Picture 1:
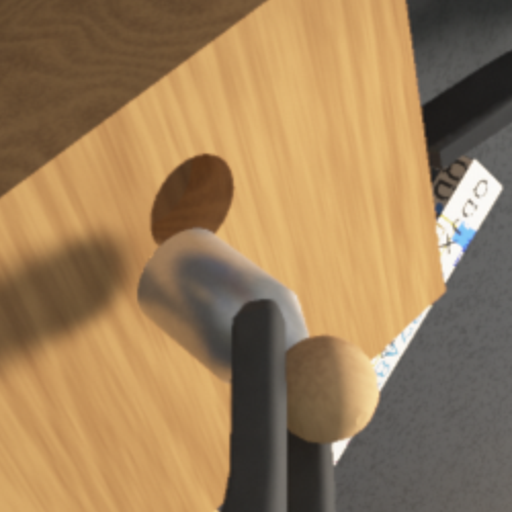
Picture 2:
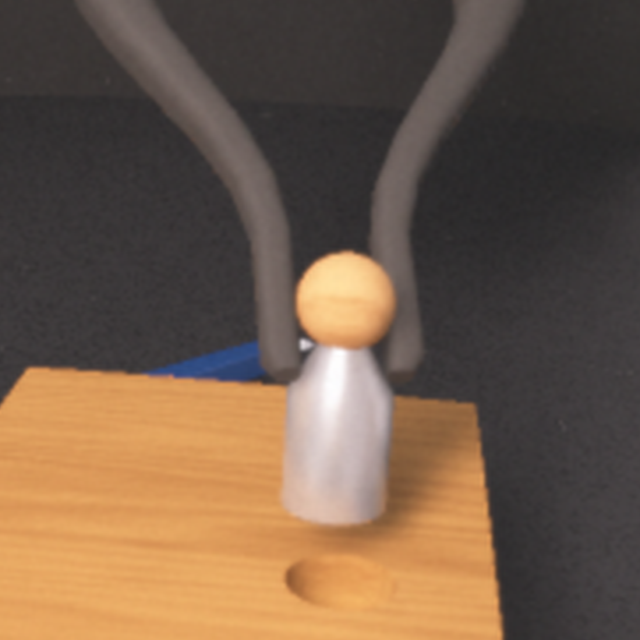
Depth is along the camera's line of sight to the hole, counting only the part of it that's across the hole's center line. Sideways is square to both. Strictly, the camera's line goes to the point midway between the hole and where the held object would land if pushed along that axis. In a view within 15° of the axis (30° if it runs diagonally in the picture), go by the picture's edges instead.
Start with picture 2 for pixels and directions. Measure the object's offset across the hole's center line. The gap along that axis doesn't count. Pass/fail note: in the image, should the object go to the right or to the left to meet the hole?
To the right
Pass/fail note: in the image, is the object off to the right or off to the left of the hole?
Off to the left
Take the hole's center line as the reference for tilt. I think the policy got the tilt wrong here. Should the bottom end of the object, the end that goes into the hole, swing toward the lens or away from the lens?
away
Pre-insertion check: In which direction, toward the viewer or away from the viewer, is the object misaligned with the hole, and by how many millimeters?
Away from the viewer, 7.7 mm
